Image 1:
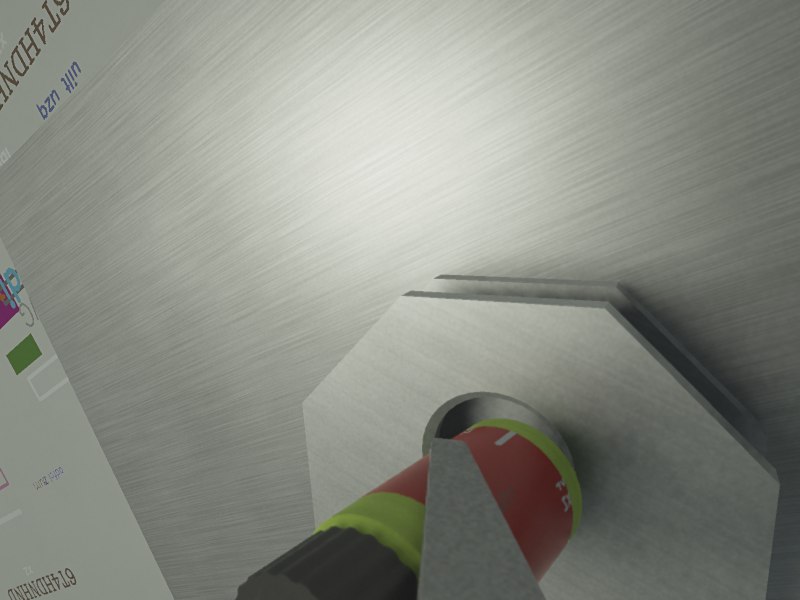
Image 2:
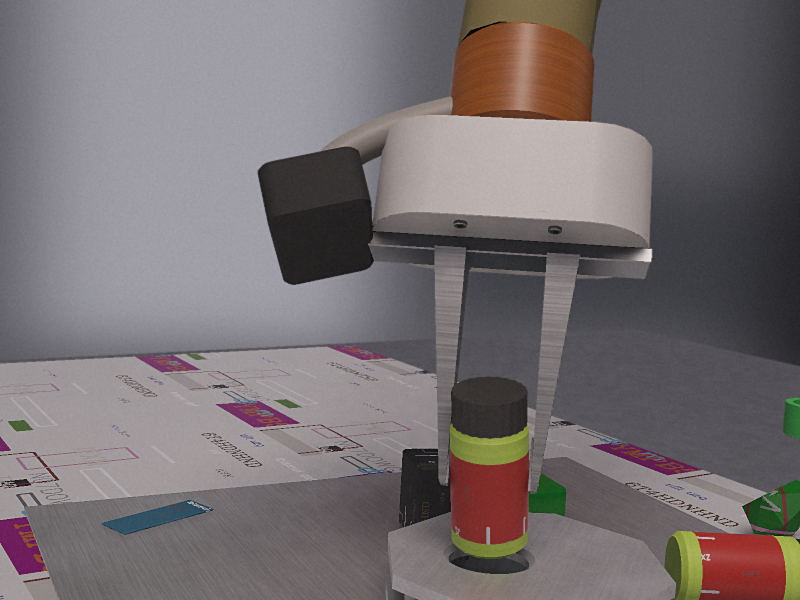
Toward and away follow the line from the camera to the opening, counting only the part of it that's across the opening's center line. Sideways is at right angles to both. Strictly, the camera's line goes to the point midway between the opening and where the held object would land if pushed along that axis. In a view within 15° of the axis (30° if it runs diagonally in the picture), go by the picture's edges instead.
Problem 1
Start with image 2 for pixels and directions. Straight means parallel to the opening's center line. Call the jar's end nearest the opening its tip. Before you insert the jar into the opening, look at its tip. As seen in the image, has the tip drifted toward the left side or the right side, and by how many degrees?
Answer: The right side, 3 degrees
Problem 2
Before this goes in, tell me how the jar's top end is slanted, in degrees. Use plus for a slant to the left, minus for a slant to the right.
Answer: +3°
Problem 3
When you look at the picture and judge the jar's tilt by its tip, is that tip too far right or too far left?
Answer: The tip is too far right.
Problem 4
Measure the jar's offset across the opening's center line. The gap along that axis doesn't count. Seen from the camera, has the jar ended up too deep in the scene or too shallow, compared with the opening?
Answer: Too deep
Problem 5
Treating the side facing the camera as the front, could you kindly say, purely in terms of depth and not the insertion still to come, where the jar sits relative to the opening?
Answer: Behind it
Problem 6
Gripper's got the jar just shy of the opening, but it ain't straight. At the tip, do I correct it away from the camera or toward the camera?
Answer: Toward
